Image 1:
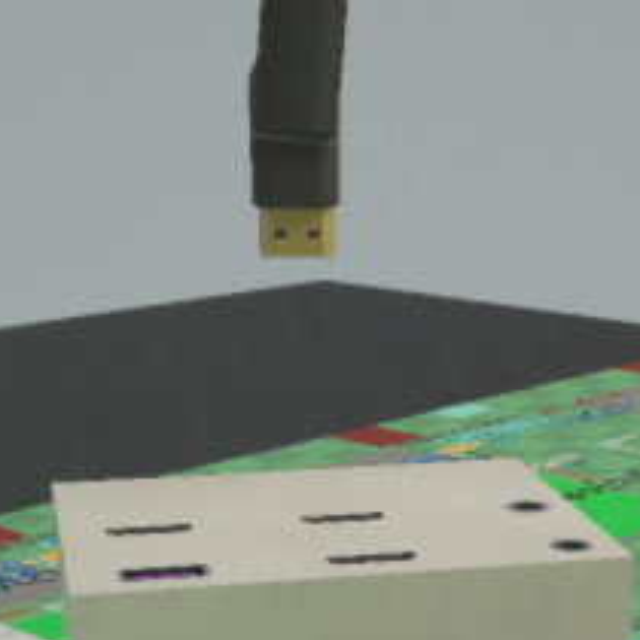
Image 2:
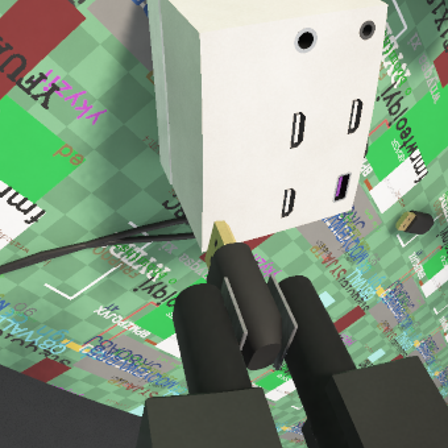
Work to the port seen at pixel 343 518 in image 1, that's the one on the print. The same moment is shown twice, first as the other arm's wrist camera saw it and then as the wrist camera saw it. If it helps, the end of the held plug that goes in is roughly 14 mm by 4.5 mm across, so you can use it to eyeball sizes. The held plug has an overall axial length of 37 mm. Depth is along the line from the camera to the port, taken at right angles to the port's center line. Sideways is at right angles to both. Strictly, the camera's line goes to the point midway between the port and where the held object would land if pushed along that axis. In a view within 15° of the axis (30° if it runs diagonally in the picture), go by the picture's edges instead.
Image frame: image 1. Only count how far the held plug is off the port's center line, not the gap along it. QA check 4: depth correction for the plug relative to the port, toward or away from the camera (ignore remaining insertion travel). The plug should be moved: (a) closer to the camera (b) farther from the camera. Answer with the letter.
a

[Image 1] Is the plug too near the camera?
No

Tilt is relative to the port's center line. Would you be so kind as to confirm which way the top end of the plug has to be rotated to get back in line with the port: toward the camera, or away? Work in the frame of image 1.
Toward

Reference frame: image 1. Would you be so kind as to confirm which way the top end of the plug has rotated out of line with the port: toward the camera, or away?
Away

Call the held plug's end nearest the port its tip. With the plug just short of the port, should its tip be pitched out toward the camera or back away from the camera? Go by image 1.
Back away from the camera

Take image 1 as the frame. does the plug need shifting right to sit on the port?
yes
